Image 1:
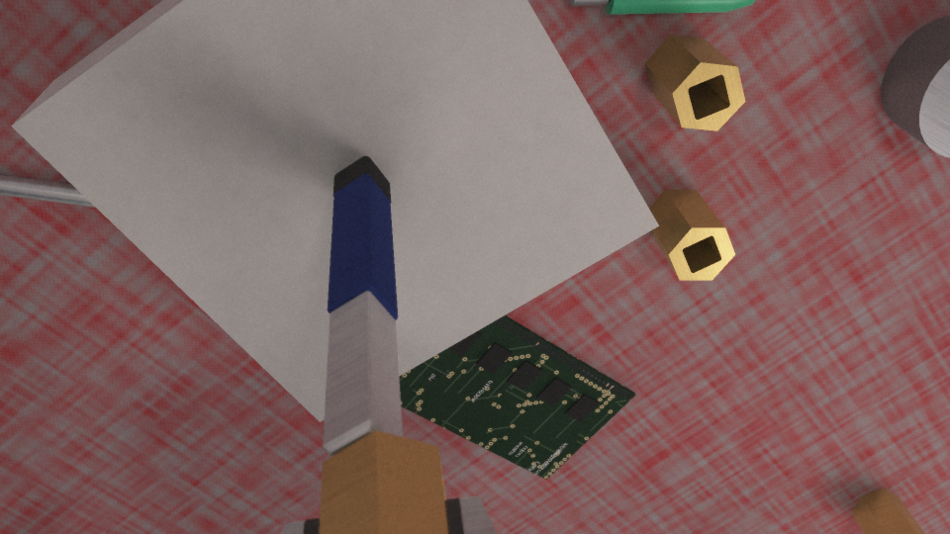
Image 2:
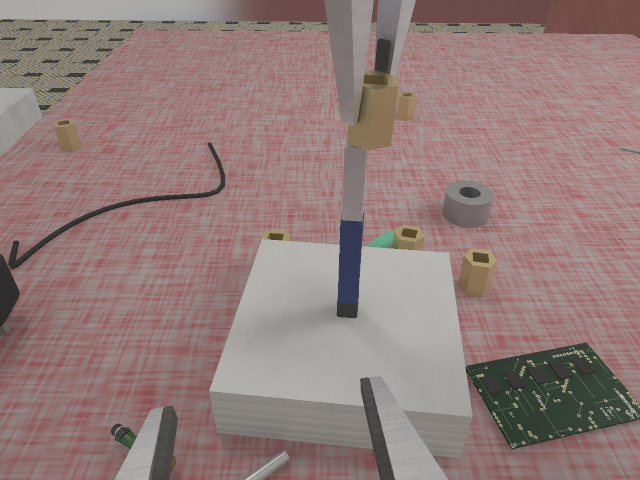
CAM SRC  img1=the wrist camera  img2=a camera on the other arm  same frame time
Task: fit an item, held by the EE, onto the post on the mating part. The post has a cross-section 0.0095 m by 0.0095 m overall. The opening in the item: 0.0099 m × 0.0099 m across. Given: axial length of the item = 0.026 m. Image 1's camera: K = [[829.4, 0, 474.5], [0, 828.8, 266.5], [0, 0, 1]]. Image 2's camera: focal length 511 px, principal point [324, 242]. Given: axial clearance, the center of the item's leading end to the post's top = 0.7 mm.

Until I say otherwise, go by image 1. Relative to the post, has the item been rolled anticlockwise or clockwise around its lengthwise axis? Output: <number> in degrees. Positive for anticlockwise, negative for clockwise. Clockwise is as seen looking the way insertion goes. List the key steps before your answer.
Across its leading end, its midline runs from [337, 503] to [435, 446]
Matched to the post, that would run from [335, 502] to [436, 448]
So it's rolled about 3° anticlockwise
Answer: 3

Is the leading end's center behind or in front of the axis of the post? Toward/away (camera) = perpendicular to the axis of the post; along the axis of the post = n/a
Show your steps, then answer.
Image 1: leading end at [385, 475], post at [363, 455]
Image 2: leading end at [368, 139], post at [356, 140]
Let g be the gap along the axis, d the offset away from image 1's camera, and s the offset to the right in image 1
s ≈ 3.3 mm
In image 1 it looks 3.2 mm out along the axis: 0.7 g + 0.72 d - 0.01 s = 3.2
In image 2 it looks 0.8 mm out along the axis: 0.9 g - 0.26 d + 0.34 s = 0.8
Solving: g = 0.7 mm, d = 3.8 mm
Answer: Behind

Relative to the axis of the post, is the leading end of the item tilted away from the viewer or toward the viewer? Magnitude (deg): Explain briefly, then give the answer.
Leading end at [385, 475]
10 mm back along its center line: [387, 526]
If it were straight, that would be at [387, 525]
The difference has a component of 1.6 px away from the viewer
At about 4.63 px/mm, that's 1.6 / 4.63 = 0.3 mm
Its tail end leans asin(0.3 / 10) = 2° that way, so its leading end points toward the viewer
Answer: Toward, 2 deg

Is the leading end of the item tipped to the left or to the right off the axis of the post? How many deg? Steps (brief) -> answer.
Leading end at [385, 475]
10 mm back along its center line: [387, 526]
If it were straight, that would be at [387, 525]
The difference has a component of 0.1 px to the right
At about 6.77 px/mm, that's 0.1 / 6.77 = 0.0 mm
Its tail end leans asin(0.0 / 10) = 0° that way
Answer: 0 deg

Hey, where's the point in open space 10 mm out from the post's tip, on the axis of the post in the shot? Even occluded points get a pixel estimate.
[363, 504]

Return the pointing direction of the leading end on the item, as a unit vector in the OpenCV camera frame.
[-0.12, -0.55, 0.83]

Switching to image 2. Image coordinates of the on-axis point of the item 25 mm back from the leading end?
[374, 80]

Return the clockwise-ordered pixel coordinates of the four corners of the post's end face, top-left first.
[347, 136], [366, 137], [365, 145], [346, 144]

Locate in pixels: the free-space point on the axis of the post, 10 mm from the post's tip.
[357, 118]

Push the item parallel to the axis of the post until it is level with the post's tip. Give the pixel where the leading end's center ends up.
[368, 141]

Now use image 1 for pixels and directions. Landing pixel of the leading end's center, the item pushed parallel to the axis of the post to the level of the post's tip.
[385, 472]

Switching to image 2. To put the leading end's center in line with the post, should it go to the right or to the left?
Left

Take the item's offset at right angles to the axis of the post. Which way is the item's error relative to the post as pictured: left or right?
Right
